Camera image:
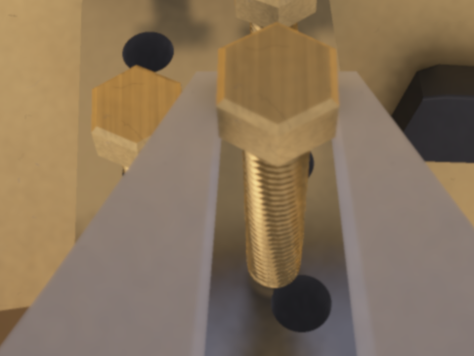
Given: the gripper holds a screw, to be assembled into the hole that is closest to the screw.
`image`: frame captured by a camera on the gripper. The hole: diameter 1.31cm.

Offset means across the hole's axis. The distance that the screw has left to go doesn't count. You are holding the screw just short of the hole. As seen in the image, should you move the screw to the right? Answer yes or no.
Yes
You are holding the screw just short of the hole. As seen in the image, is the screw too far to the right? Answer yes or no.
No
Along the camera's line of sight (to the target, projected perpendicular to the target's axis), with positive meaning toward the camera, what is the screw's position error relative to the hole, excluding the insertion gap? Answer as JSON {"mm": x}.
{"mm": -8.2}
